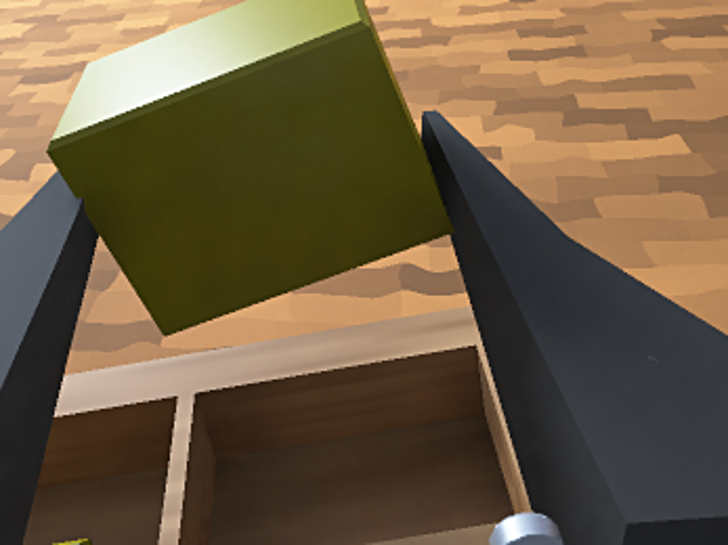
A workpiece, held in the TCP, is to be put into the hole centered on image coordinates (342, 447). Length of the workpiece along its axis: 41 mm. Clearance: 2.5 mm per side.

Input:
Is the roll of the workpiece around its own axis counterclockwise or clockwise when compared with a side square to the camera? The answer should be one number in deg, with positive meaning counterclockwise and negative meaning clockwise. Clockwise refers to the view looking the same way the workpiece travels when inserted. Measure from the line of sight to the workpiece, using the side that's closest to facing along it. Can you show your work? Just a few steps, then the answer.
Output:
Across its bottom, its midline runs from (180, 279) to (432, 187)
Square to the camera, that would run from (181, 308) to (419, 165)
So it's rolled about 16° clockwise
=> -16
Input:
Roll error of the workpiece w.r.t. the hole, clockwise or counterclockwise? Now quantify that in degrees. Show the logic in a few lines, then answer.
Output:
Across its bottom, its midline runs from (180, 279) to (432, 187)
Matched to the hole, that would run from (180, 278) to (433, 188)
So it's rolled about 1° counterclockwise
=> 1° counterclockwise
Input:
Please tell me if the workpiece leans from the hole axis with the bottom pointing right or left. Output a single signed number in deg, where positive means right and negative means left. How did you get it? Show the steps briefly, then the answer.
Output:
Bottom at (304, 234)
30 mm back along its center line: (236, 98)
If it were straight, that would be at (272, 89)
The difference has a component of 37.8 px left
At about 6.2 px/mm, that's 37.8 / 6.2 = 6.1 mm
Its tail end leans asin(6.1 / 30) = 12° that way, so its bottom points right
=> 12
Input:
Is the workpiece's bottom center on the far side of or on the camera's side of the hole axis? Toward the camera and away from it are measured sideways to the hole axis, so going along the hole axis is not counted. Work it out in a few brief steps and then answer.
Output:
Bottom at (304, 234), hole at (342, 447)
Gap along the axis ≈ 33.1 mm
Pushed straight in, it lands at (334, 368)
Its miss has a component of 77.8 px away from the camera
Scale that way ≈ 5.28 px/mm
Offset = 77.8 / 5.28 = 14.7 mm
=> Far side
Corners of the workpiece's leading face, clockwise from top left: (186, 233), (419, 147), (449, 234), (172, 334)
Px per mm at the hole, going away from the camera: 5.9
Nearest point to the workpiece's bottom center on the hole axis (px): (309, 303)
